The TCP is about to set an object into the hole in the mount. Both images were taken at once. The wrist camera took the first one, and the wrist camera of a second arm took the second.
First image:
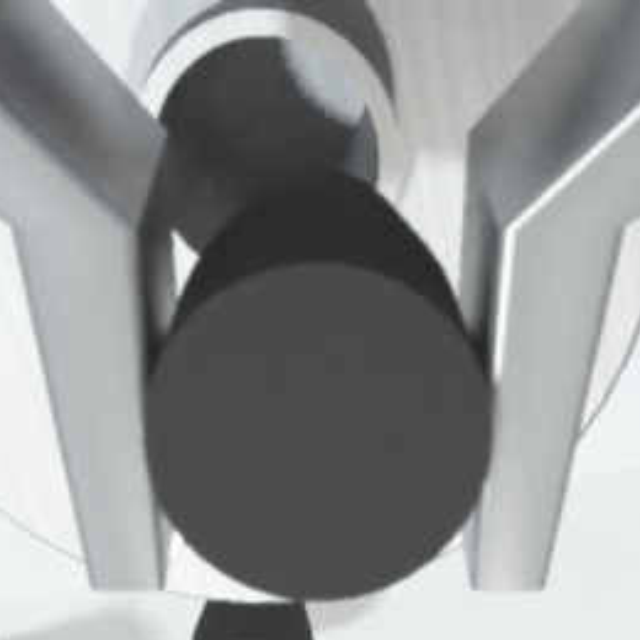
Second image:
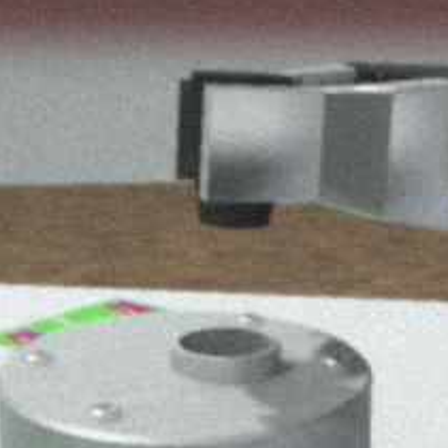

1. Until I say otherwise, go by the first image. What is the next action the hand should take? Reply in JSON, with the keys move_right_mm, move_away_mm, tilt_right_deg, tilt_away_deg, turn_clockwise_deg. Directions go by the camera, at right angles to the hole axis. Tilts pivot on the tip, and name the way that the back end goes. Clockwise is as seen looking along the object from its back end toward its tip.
{"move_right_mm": -4.5, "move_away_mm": 0.9, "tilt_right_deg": 0, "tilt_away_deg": 3, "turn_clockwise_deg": 0}
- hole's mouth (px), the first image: x=265, y=165
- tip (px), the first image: x=317, y=275
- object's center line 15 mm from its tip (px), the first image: x=317, y=352
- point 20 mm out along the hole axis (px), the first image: x=258, y=251
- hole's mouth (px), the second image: x=225, y=341
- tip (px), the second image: x=234, y=222
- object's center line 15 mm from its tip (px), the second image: x=237, y=147
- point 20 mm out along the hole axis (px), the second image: x=225, y=248
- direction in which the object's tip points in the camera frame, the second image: [-0.05, 0.98, 0.18]
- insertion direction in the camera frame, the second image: [0.00, 0.98, 0.20]
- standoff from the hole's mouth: 26.4 mm
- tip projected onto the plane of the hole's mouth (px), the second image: x=233, y=348
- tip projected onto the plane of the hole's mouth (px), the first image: x=318, y=158
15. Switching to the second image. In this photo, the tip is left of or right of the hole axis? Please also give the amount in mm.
1.9 mm right
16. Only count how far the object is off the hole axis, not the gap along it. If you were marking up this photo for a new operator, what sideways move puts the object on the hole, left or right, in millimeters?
Left, 1.9 mm
